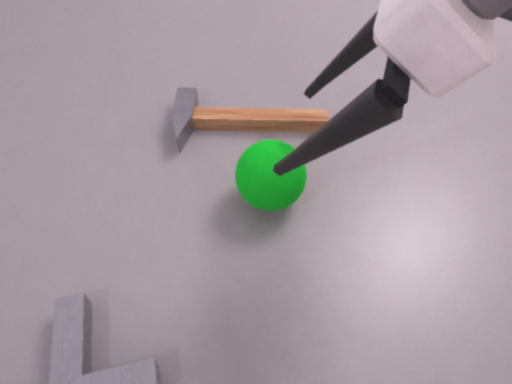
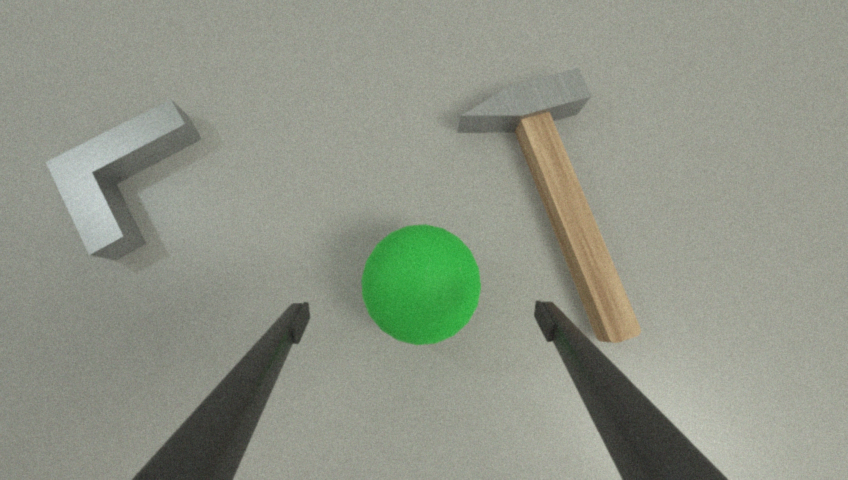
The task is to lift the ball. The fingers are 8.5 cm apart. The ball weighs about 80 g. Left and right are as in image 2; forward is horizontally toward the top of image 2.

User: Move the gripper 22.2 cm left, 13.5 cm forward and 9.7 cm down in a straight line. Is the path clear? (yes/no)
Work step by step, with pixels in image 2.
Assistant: Path of the gripper's tip: [422, 308] to [99, 117]
Height above the table: 9.0 cm to -0.7 cm
After 19.6 cm, a finger hits the L-shaped steel block at [87, 157].
Answer: no
